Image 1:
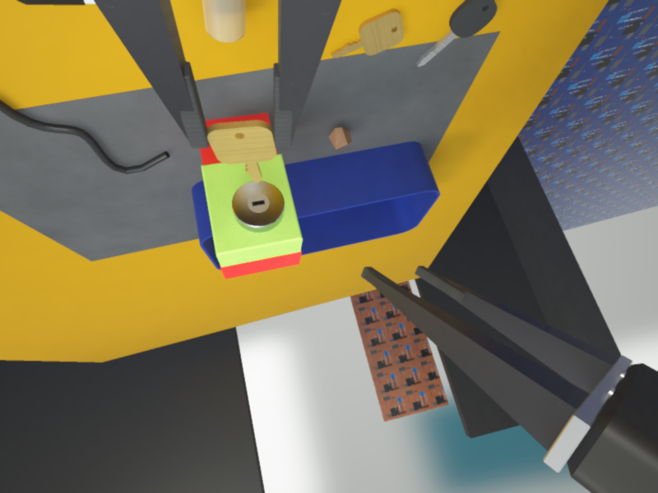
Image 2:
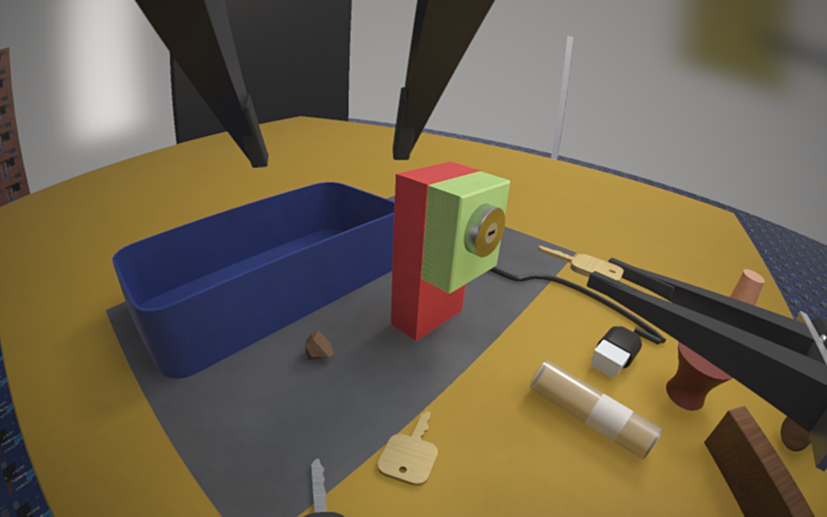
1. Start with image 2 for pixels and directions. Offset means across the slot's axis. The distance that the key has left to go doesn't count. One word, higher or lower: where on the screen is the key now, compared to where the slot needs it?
higher
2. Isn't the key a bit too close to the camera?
Yes
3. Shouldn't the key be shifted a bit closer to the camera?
No
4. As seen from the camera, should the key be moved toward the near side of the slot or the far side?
far
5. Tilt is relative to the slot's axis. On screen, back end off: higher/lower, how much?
Higher, 3.1°
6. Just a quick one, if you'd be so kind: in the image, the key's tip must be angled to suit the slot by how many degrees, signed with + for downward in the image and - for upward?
-3.1°
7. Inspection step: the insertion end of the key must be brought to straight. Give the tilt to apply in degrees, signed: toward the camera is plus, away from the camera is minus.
-6.2°
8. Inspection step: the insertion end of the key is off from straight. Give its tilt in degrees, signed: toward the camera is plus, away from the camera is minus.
6.2°
